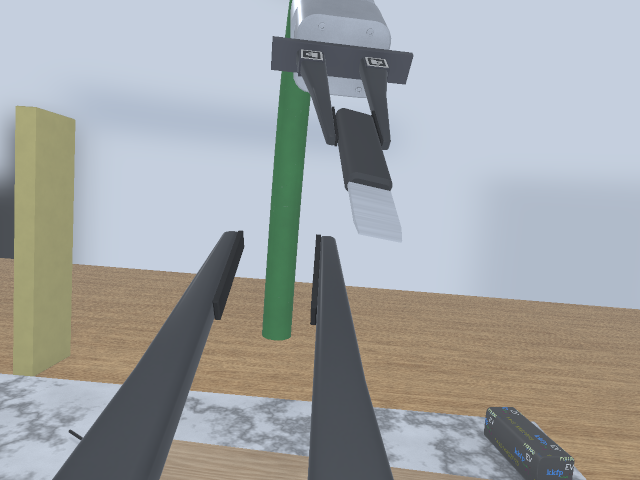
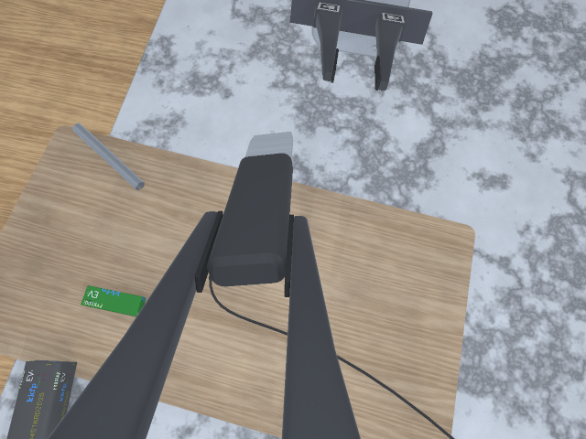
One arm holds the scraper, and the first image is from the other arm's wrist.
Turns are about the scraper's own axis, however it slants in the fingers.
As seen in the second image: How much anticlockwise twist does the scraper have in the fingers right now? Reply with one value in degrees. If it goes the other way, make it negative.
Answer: 10

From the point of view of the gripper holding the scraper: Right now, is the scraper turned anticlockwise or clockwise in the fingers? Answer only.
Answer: Anticlockwise

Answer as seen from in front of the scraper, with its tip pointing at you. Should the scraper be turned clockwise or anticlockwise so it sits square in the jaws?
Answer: Anticlockwise
